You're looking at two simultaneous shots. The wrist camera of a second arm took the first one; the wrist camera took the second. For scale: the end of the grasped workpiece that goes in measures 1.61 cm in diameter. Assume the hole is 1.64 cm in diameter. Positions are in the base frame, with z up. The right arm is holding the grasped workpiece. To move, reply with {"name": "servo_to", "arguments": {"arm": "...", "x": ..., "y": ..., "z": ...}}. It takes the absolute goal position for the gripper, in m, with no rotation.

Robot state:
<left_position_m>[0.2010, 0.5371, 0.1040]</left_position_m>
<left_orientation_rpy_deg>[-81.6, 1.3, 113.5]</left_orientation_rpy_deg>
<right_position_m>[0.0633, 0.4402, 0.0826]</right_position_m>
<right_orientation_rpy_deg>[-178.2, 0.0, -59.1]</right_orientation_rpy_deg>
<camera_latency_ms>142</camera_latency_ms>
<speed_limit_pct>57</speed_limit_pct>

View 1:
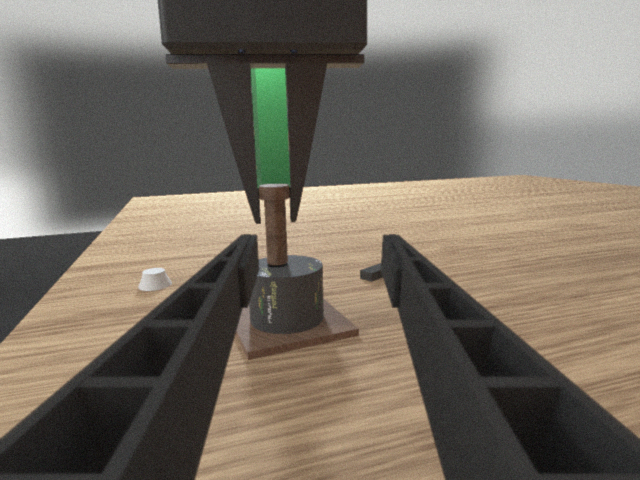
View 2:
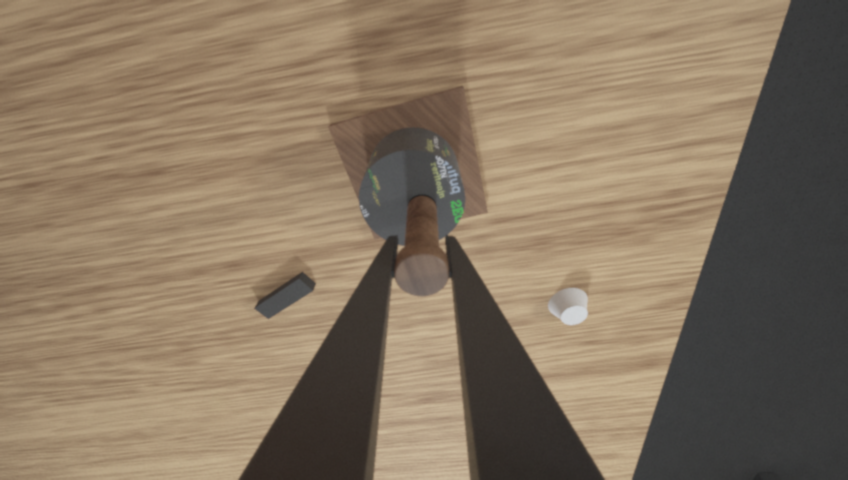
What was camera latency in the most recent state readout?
142 ms
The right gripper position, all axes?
[0.0633, 0.4402, 0.0826]
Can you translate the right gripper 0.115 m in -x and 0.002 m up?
{"name": "servo_to", "arguments": {"arm": "right", "x": -0.0517, "y": 0.4402, "z": 0.0846}}
